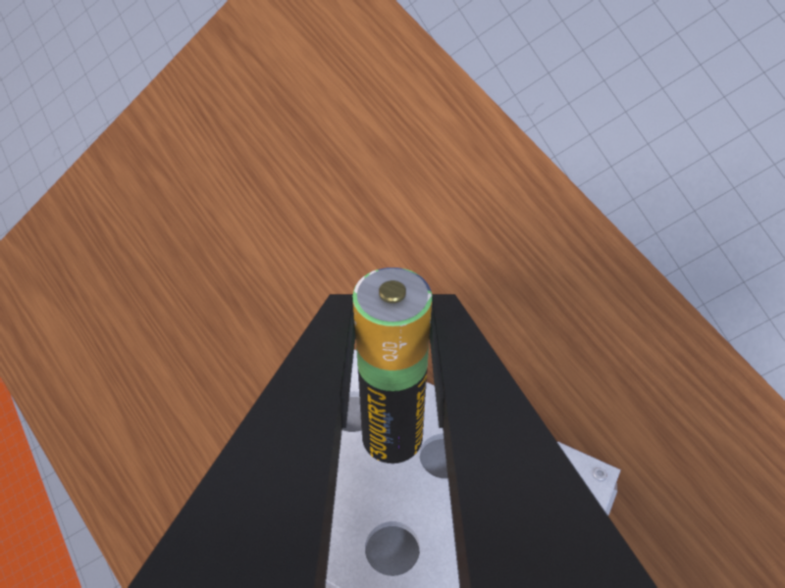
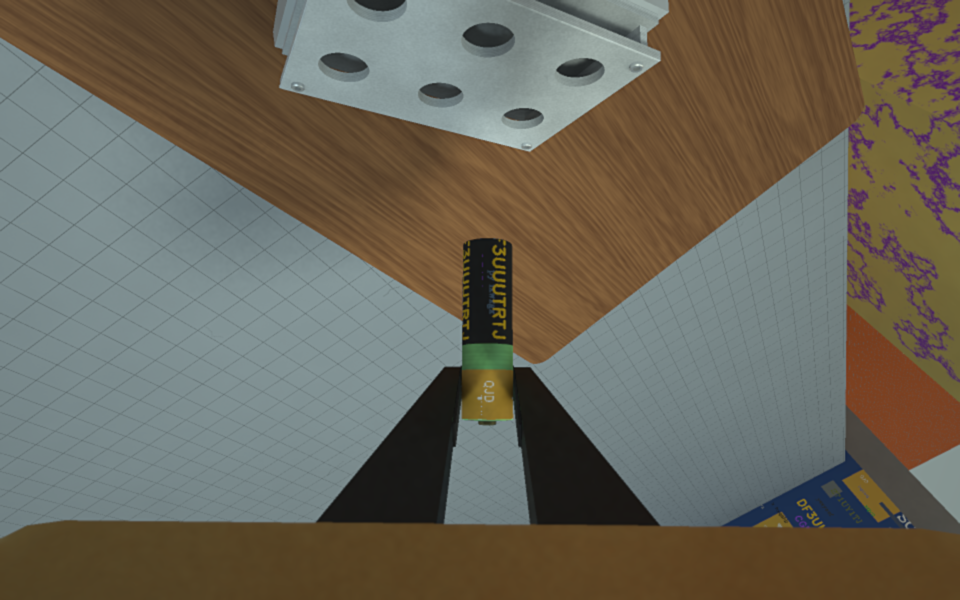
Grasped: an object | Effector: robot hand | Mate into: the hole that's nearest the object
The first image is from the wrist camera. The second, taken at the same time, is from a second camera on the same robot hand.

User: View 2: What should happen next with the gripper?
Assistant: It's lined up and straight, so slide it straight in.
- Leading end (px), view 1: [392, 437]
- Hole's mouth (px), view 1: [392, 547]
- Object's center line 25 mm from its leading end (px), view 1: [392, 374]
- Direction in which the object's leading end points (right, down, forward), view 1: [0.00, 0.67, 0.74]
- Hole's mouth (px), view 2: [488, 40]
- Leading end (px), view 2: [487, 244]
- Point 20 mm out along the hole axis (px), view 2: [487, 99]
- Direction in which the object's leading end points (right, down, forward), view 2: [0.01, -0.98, 0.18]
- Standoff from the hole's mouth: 65.6 mm
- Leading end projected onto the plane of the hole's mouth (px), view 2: [488, 40]
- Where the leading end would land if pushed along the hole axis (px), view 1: [392, 547]
